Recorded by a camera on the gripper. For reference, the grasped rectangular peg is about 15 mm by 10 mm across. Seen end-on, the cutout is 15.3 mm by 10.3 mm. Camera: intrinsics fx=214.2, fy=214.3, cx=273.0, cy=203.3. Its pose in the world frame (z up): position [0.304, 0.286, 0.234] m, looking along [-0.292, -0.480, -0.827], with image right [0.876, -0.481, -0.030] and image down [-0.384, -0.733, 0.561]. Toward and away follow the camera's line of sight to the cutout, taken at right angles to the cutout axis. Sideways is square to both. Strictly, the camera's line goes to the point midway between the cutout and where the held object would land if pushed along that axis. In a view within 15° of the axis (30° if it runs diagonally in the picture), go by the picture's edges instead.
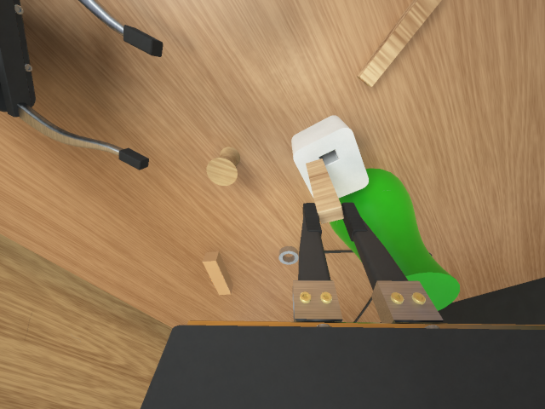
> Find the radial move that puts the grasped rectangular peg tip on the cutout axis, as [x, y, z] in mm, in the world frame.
[13.6, -1.8, 0.0]
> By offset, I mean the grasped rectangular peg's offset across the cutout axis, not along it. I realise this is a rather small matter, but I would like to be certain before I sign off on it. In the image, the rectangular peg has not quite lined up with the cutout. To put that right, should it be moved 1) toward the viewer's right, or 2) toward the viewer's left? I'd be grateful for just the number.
1
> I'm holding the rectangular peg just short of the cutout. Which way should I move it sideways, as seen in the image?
Right.
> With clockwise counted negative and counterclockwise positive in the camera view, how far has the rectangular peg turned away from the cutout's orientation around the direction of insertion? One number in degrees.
-10°
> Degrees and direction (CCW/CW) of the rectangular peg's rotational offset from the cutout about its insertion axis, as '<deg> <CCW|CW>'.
10 CW
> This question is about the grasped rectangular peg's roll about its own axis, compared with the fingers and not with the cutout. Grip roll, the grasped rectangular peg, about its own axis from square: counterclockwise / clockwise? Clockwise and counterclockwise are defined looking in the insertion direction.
counterclockwise
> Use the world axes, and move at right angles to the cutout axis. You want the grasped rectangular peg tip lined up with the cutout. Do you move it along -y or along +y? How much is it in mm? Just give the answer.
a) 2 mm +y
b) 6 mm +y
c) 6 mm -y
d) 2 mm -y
d
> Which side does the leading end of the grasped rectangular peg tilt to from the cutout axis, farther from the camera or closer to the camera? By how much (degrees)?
0°
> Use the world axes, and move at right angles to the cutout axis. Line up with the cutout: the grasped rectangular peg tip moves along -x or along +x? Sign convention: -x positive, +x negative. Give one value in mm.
-14
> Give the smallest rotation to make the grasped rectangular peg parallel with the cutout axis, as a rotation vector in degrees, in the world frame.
[0, 0, 0]
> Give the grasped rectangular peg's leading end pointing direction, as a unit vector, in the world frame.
[0.00, 0.00, -1.00]
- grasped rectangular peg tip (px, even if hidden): (314, 165)
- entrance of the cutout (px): (328, 158)
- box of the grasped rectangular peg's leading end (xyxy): [306, 159, 323, 171]
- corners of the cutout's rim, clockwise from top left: (318, 157), (335, 150), (338, 159), (323, 166)
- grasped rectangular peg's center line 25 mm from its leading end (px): (319, 178)
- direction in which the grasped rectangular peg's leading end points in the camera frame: [0.03, -0.56, 0.83]
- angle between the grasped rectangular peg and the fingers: 0°
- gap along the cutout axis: 4 mm
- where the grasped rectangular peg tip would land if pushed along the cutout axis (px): (314, 163)
